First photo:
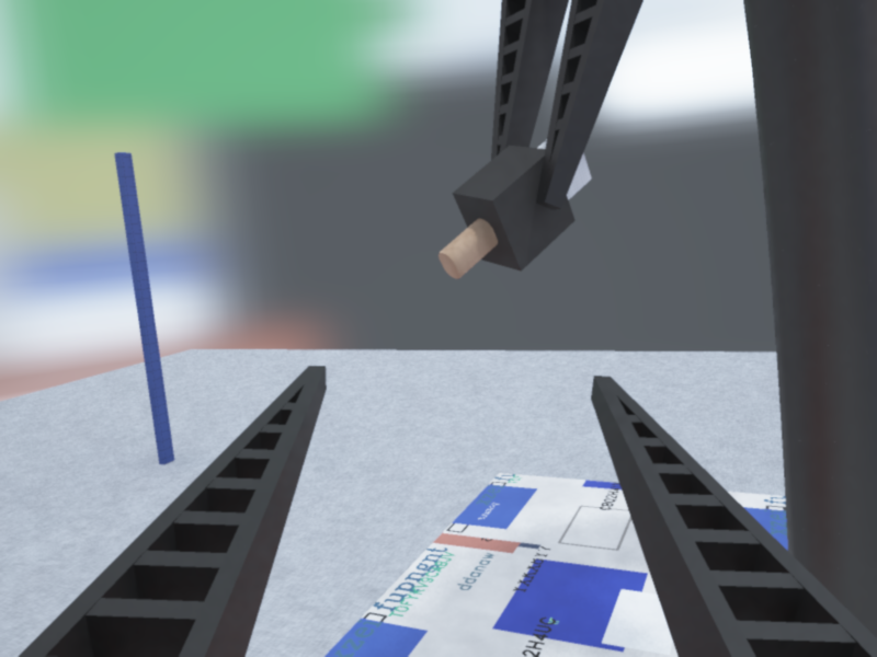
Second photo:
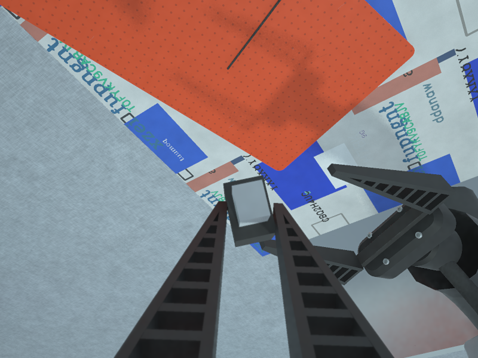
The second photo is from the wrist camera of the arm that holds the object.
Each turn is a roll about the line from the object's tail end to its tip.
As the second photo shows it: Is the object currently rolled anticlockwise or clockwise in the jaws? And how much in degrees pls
Anticlockwise, 14°
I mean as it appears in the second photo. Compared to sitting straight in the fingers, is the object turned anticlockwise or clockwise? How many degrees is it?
Anticlockwise, 14°
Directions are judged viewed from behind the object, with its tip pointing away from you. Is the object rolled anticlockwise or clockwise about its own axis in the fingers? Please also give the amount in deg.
Anticlockwise, 14°
